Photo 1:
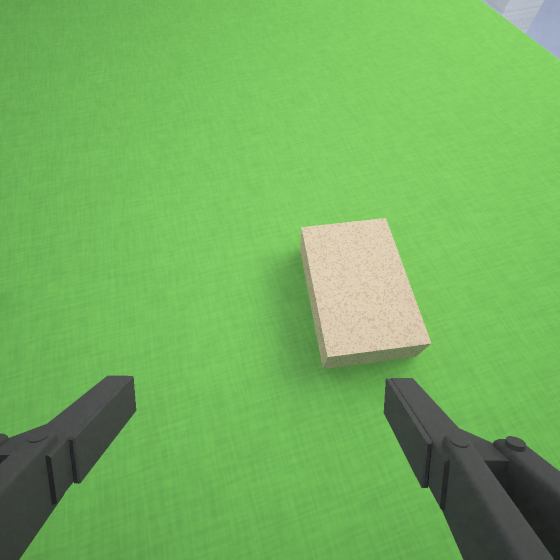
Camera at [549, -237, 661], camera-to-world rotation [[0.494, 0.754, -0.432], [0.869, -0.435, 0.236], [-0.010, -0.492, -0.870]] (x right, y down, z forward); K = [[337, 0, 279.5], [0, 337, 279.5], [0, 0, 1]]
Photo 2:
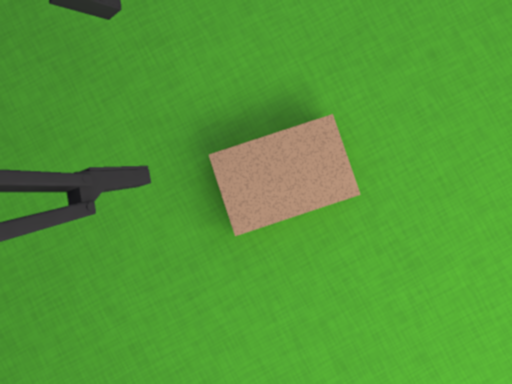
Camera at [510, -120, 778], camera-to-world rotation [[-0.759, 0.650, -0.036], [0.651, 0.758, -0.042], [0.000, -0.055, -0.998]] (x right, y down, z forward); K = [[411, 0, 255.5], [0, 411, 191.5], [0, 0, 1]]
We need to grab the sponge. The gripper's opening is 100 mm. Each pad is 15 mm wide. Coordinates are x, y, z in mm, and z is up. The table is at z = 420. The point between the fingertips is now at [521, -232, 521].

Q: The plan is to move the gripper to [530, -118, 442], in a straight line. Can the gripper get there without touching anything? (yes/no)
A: no

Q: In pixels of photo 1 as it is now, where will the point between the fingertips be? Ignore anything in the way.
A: [421, 342]

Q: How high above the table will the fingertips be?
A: 22 mm

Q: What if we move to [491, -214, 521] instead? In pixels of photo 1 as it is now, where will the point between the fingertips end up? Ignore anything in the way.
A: [263, 314]

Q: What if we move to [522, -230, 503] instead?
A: [267, 401]

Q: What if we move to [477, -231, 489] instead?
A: [226, 332]

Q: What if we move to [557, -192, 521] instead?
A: [395, 426]

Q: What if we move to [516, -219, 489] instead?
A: [281, 384]

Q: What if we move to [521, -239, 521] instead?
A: [243, 403]

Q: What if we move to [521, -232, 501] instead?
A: [262, 403]

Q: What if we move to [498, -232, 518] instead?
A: [235, 349]
